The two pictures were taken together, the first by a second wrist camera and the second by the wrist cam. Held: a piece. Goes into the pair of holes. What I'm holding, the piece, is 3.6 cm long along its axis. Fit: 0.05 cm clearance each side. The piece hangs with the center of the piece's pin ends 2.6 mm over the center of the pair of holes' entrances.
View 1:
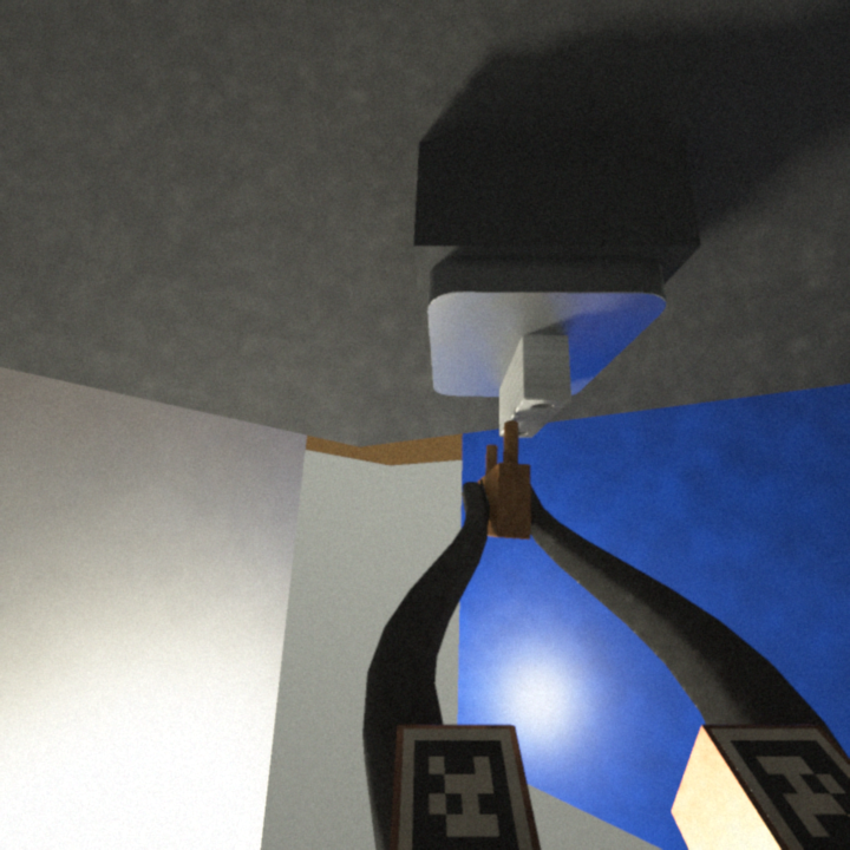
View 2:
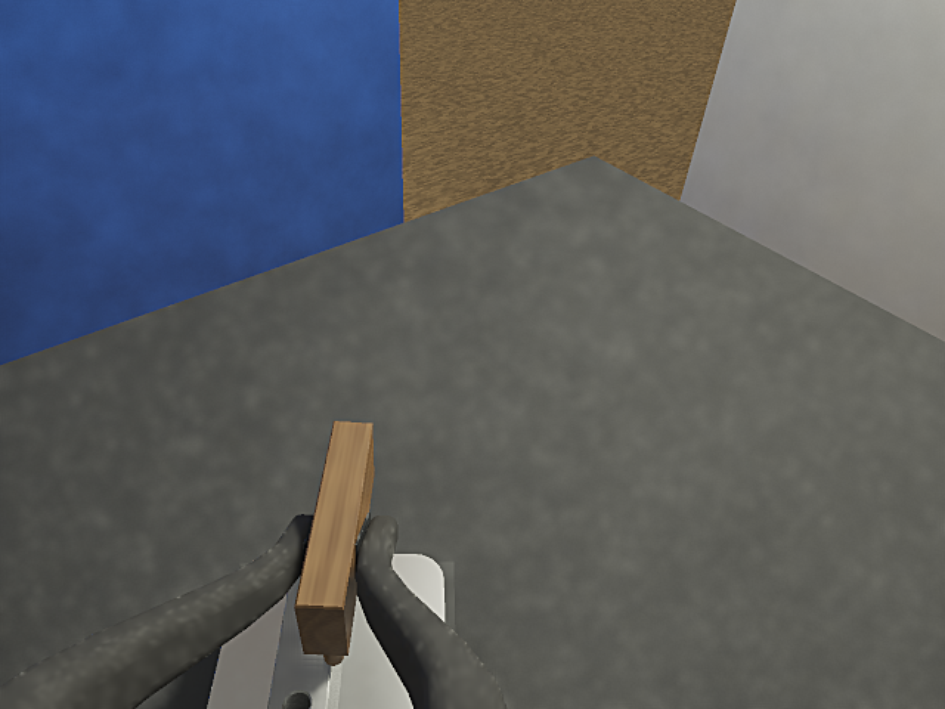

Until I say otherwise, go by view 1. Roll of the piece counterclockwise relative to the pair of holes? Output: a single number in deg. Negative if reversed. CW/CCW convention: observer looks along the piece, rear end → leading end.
-3
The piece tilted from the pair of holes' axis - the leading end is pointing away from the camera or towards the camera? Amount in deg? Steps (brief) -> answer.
If it were straight, the piece would be seen about 77° from end-on
It's seen about 76° from end-on
Its rear end leans 77 - 76 = 1° towards the camera, so its leading end points away from the camera
Final answer: 1° away
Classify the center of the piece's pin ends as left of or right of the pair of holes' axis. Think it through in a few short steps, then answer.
Leading end at [500, 434], pair of holes at [529, 422]
Gap along the axis ≈ 2.6 mm
Pushed straight in, it lands at [500, 428]
Its miss has a component of 28.7 px left
Scale that way ≈ 2.85 px/mm
Offset = 28.7 / 2.85 = 10.1 mm
Final answer: left
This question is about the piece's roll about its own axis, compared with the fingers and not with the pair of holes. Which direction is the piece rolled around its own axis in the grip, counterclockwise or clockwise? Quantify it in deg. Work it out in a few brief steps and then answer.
Across its leading end, its midline runs from [494, 434] to [506, 435]
Square in the fingers, that would run from [494, 434] to [506, 435]
So it's rolled about 0°
Final answer: 0°
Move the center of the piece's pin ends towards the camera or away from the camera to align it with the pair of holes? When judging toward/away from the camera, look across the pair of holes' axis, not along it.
towards
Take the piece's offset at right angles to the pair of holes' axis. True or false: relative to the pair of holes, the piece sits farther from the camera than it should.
True
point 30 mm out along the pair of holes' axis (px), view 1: [531, 510]
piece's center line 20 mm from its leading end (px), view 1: [499, 489]
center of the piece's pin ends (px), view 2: [345, 586]
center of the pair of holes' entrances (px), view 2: [308, 628]
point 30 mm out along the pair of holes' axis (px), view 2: [292, 563]
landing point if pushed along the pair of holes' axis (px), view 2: [346, 591]
